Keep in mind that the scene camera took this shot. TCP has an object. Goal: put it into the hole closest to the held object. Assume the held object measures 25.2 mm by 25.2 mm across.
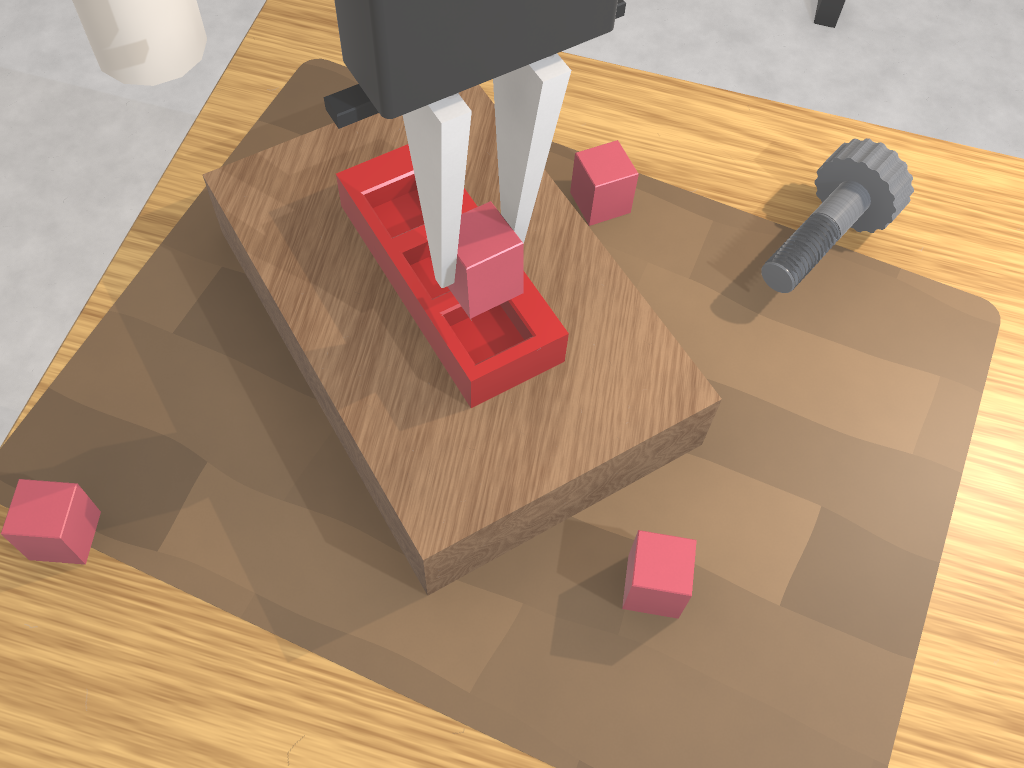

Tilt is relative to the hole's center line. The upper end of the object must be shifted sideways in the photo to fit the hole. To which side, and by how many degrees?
Right, 2°

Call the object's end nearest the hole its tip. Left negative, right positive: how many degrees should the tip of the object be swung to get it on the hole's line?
-2°

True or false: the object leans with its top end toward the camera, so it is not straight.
False

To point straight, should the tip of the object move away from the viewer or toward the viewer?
away

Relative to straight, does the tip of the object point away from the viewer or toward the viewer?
toward

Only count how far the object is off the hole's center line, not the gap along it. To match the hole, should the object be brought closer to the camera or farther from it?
Closer

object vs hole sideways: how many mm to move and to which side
2.8 mm, right

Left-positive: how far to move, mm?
-2.8 mm
